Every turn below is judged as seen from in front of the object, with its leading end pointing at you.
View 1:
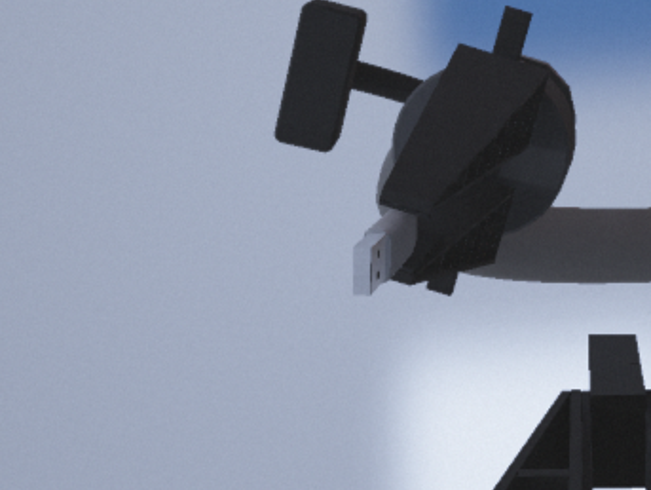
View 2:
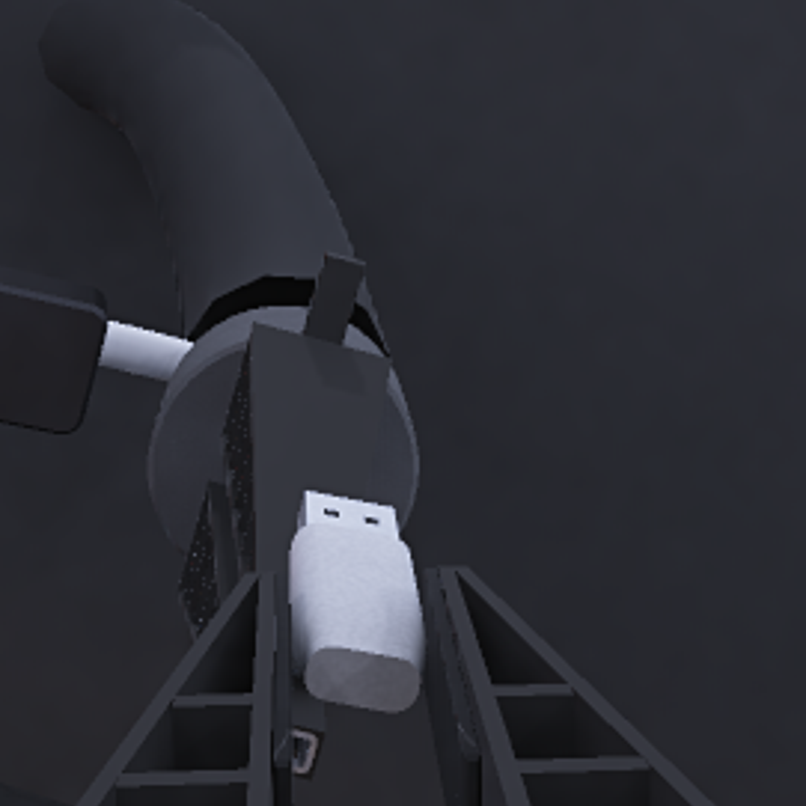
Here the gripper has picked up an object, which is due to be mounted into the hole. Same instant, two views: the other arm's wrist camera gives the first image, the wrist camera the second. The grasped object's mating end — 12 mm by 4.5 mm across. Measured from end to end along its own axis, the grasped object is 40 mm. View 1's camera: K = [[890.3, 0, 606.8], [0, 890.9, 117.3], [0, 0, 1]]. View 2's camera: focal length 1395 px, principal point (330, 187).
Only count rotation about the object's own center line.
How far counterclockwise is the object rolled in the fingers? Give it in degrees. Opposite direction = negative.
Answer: 13
